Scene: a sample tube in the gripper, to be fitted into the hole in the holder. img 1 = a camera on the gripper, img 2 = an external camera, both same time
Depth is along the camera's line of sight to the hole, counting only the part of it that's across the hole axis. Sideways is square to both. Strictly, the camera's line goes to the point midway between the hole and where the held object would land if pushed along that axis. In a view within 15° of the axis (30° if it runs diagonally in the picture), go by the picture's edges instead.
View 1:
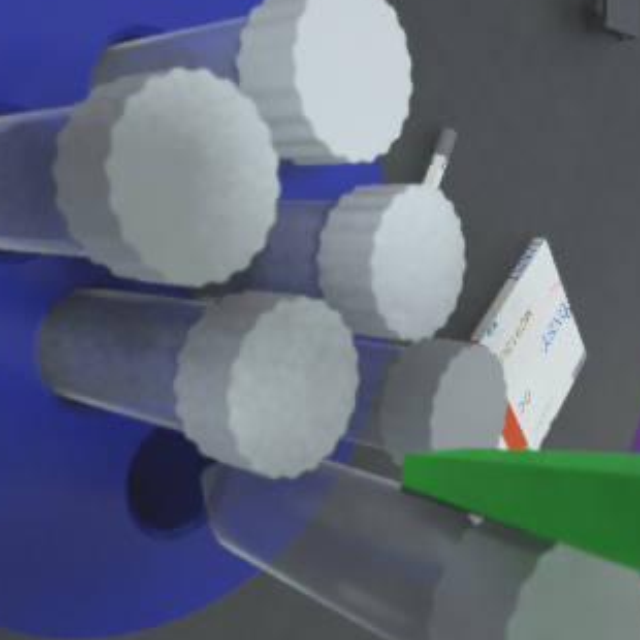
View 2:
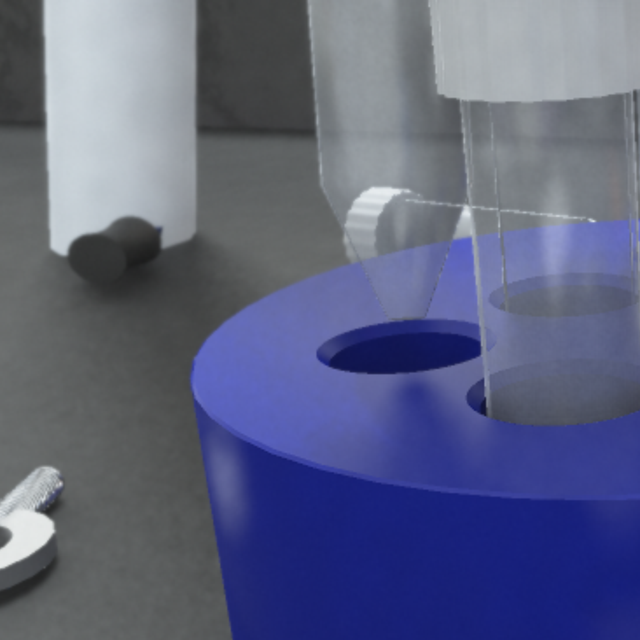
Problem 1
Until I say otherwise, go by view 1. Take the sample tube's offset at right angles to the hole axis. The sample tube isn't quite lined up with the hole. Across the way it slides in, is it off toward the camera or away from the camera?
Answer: away

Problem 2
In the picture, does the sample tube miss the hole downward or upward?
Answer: It misses upward in the picture.

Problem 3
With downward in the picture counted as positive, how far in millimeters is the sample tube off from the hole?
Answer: -2 mm

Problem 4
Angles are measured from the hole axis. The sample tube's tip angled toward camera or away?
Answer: away

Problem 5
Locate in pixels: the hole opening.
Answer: (180,476)

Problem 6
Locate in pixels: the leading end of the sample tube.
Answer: (212,478)

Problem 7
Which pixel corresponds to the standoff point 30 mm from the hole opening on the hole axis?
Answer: (263,505)

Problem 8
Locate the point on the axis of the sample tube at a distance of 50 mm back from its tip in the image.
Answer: (328,528)

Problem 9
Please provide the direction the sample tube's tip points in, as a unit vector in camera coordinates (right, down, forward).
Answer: [-0.61, -0.06, 0.79]

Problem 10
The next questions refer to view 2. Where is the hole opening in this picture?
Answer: (407,345)

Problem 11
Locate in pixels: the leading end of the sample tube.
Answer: (406,318)

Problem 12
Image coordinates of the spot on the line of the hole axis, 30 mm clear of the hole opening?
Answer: (389,176)

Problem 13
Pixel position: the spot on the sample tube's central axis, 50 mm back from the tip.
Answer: (387,20)

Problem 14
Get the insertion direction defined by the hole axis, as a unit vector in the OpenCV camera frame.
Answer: [0.04, 0.93, 0.35]

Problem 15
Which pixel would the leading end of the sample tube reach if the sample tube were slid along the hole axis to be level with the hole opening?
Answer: (410,353)

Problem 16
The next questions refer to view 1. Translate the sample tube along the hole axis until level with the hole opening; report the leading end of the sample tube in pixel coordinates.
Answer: (196,472)

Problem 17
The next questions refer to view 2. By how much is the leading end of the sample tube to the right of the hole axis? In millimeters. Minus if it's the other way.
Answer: 0
